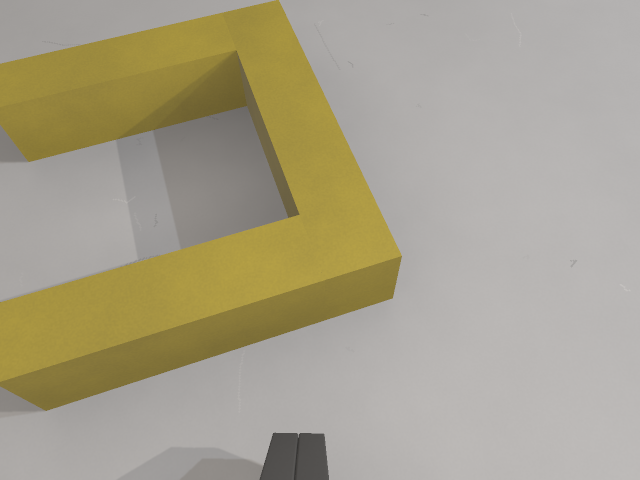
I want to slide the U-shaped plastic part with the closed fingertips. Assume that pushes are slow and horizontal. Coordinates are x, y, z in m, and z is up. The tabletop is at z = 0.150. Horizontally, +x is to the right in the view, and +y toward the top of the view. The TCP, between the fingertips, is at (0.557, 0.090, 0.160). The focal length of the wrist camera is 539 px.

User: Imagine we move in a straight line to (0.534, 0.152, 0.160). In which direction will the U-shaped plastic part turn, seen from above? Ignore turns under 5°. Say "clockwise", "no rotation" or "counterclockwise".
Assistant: no rotation
